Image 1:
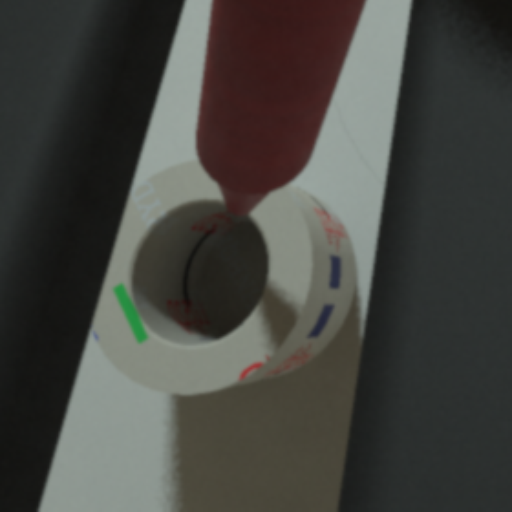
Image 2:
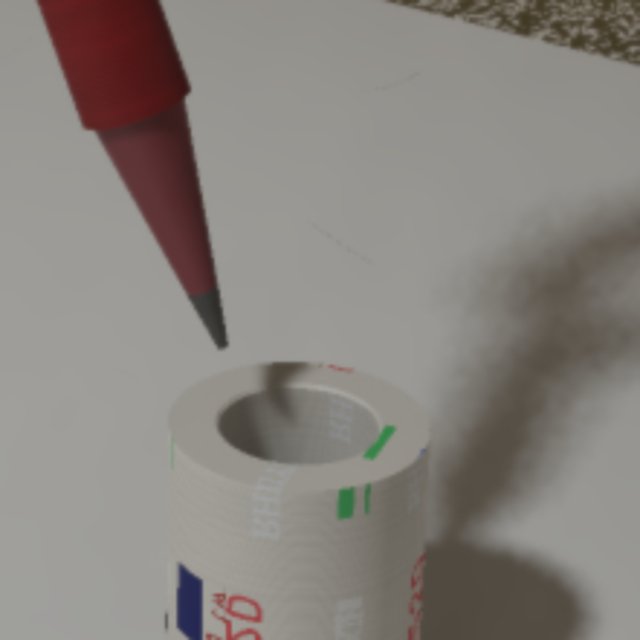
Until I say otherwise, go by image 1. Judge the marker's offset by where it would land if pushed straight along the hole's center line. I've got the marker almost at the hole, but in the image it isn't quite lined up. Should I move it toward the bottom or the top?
bottom

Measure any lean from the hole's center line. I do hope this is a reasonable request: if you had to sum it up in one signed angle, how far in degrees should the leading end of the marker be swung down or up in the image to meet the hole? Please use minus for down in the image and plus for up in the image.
+16°

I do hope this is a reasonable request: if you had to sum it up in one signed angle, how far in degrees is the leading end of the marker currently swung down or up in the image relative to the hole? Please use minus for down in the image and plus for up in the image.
-16°

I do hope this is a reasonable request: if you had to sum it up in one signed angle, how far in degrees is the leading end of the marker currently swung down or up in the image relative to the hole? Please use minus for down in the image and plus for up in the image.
-16°

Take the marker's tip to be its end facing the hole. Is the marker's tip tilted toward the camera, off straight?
No.

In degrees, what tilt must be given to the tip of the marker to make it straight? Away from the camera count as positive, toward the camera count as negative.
-14°

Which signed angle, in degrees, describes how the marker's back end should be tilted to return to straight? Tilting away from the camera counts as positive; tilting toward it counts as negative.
+14°

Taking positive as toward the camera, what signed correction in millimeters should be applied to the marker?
-5.5 mm

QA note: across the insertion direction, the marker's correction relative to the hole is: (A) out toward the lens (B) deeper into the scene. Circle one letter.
B

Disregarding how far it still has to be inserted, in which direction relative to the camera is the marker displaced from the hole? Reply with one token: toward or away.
toward
